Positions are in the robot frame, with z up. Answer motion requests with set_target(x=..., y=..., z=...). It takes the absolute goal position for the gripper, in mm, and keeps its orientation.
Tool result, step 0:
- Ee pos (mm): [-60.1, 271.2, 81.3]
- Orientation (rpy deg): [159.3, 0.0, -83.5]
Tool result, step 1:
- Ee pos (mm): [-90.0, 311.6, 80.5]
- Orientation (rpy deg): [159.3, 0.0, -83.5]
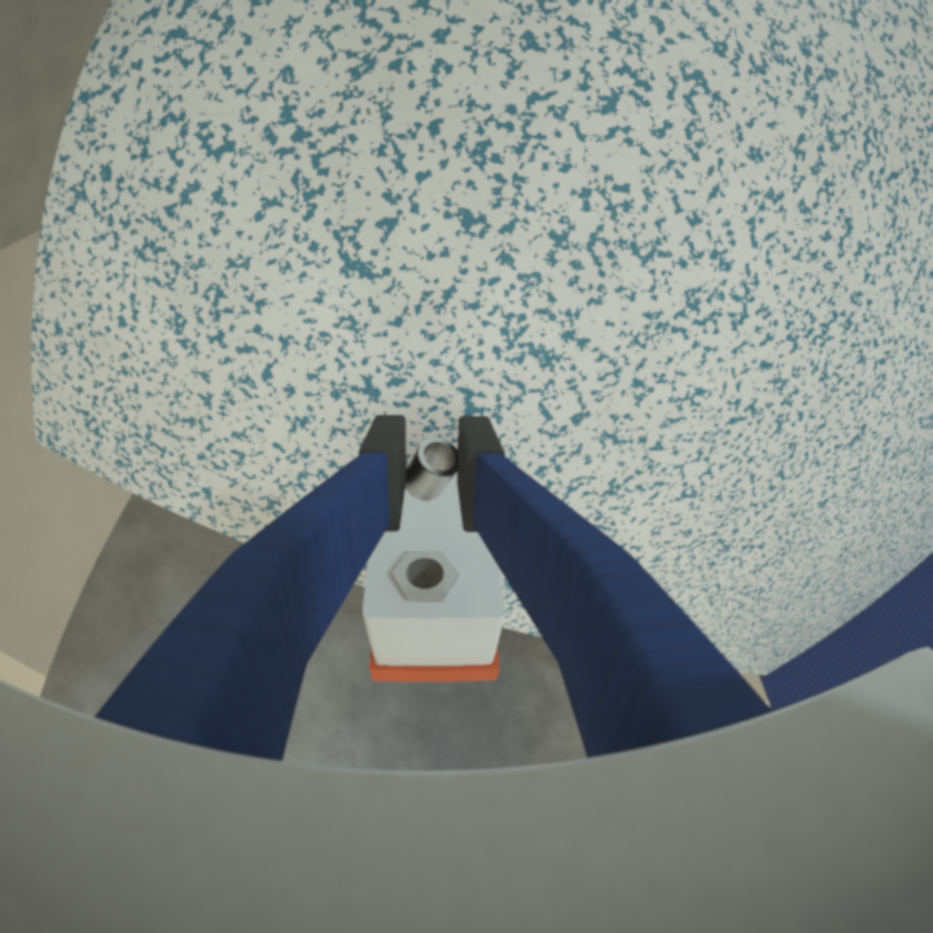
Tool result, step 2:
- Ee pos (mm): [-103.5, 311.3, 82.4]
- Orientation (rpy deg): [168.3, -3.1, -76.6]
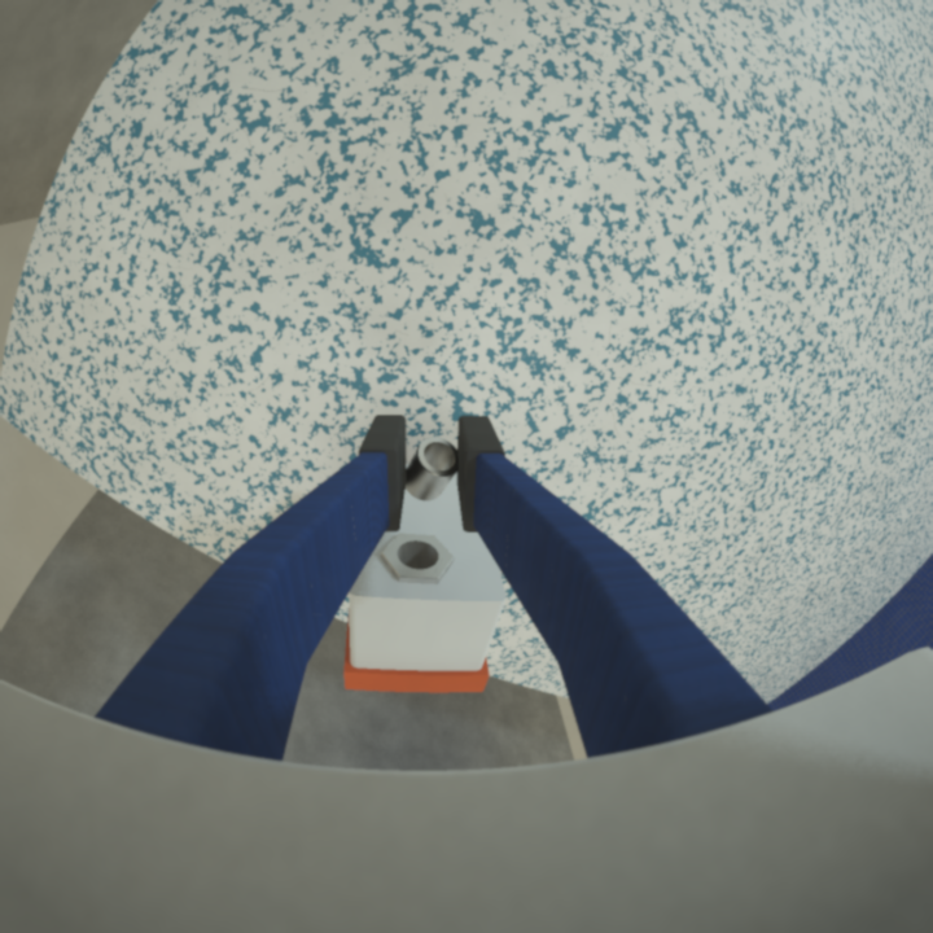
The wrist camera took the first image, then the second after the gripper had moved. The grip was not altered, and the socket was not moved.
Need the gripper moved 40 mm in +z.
set_target(x=-103.5, y=311.3, z=122.4)
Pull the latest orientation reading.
[168.3, -3.1, -76.6]
